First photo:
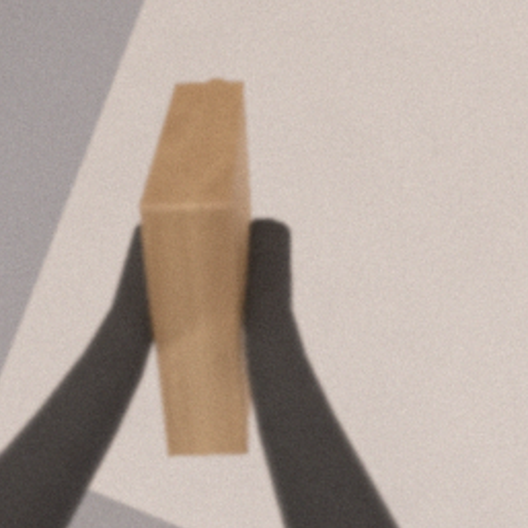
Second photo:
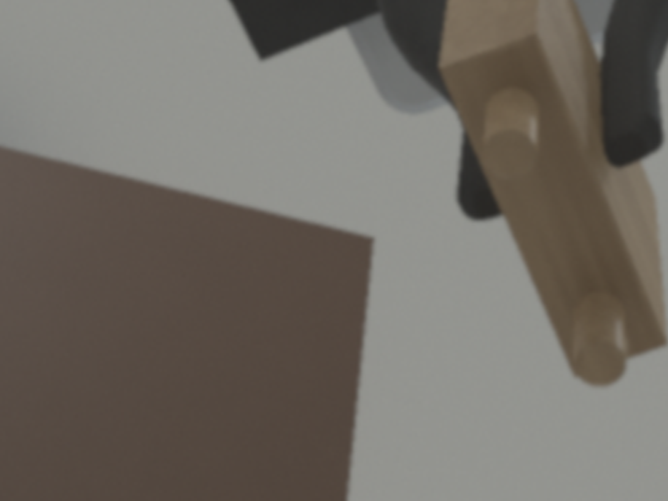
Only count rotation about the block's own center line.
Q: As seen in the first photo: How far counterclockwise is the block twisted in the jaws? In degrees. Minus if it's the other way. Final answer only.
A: 2

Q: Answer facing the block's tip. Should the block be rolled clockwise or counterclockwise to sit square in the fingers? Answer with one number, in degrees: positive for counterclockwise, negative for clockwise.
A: 2

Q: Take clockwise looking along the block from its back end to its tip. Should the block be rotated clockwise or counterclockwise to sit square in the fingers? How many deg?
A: 2 deg clockwise

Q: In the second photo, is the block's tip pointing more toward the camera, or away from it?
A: toward
